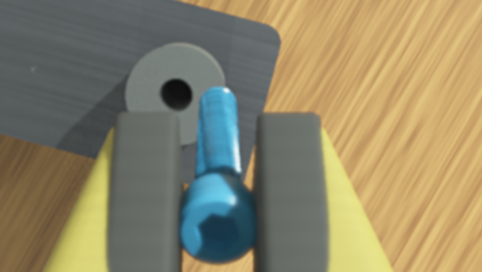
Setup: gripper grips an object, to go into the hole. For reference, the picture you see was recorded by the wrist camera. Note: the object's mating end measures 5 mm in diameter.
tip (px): (217, 103)
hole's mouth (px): (175, 95)
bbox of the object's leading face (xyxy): [199, 86, 235, 120]
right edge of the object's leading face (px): (236, 103)
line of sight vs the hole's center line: 6.3°
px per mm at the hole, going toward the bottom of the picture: 6.5
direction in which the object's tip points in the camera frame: [0.00, -0.29, 0.96]
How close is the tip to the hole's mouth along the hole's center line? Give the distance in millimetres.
Hard to tell when looking along the axis: about 8 to 21 mm. A look from the side would help.
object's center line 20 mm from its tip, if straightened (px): (216, 123)
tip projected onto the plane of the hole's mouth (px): (218, 92)
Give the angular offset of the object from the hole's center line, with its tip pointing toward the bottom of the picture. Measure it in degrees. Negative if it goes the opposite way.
-16.9
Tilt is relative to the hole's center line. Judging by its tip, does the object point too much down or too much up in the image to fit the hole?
up
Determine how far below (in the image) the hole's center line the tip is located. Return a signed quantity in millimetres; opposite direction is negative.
-0.4
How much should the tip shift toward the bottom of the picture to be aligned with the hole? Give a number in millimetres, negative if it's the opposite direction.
0.4
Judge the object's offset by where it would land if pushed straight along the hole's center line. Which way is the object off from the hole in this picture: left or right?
right
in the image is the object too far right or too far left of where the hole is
too far right
